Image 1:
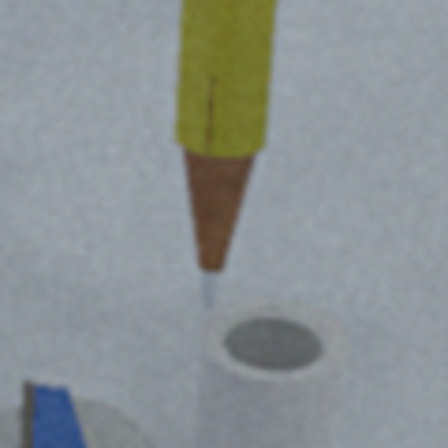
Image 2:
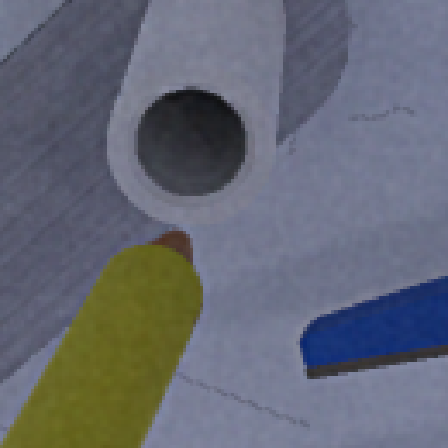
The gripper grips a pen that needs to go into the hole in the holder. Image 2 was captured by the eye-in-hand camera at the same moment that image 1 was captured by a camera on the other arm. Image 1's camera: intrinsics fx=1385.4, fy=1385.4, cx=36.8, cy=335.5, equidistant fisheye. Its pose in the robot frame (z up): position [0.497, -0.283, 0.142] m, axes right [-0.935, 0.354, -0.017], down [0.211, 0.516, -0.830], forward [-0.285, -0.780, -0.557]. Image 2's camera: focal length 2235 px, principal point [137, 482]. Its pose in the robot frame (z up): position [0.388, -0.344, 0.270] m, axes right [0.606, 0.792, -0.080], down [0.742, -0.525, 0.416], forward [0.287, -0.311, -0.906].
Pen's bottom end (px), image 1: [208, 307]
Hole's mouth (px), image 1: [274, 337]
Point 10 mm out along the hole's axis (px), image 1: [281, 259]
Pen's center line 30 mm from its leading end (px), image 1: [226, 45]
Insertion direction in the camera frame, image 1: [0.02, 0.83, 0.56]
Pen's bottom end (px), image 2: [185, 228]
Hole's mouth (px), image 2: [190, 145]
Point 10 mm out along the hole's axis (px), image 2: [184, 175]
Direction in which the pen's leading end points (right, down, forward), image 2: [0.18, -0.41, 0.89]
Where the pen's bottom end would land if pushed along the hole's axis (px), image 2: [186, 220]
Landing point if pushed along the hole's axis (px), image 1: [206, 326]
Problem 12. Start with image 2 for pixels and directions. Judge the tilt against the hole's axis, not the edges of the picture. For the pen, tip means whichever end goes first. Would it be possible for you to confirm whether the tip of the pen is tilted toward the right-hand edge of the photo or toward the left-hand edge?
It is tilted toward the right-hand edge.
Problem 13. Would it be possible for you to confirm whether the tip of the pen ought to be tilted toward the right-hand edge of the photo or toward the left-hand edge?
It ought to be tilted toward the left-hand edge.
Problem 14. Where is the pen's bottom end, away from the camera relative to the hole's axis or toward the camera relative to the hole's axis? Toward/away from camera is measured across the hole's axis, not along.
Away
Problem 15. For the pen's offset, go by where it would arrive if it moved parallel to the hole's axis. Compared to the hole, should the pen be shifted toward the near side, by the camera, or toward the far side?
Toward the near side, 7.6 mm.
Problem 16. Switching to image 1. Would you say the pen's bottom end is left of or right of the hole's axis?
Left
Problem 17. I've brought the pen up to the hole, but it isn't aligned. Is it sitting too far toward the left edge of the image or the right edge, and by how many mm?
The left edge, 7.5 mm
